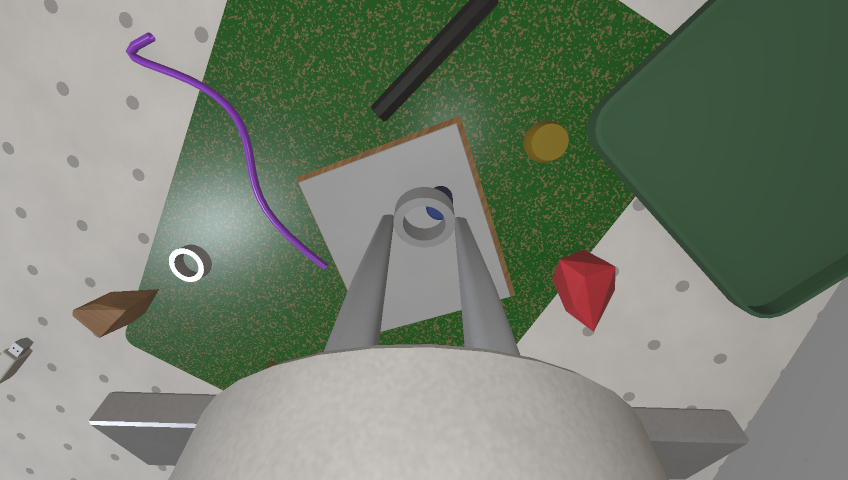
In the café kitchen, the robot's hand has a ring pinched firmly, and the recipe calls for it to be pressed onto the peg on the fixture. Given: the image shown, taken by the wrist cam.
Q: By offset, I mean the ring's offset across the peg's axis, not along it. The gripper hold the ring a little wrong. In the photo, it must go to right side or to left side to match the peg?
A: Right side
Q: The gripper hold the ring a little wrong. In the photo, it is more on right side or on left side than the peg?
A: Left side
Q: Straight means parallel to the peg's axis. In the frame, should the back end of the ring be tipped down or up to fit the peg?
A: up
